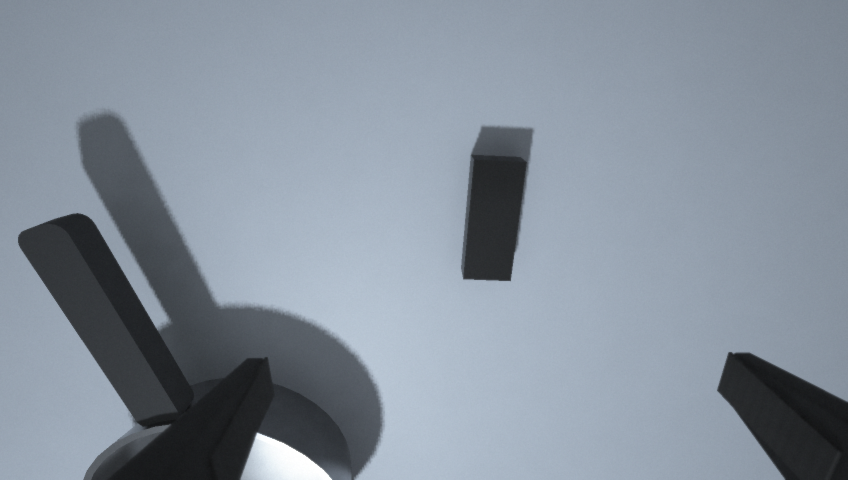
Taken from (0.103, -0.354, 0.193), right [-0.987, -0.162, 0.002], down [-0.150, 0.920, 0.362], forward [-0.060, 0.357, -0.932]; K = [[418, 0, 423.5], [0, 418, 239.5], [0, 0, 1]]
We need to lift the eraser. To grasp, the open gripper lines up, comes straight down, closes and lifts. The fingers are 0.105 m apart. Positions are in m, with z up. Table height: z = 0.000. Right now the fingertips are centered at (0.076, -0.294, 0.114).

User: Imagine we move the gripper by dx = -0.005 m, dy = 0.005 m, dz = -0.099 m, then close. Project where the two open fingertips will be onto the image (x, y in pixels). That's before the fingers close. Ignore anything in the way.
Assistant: (354, 242) and (583, 239)

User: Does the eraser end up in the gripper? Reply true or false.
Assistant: false
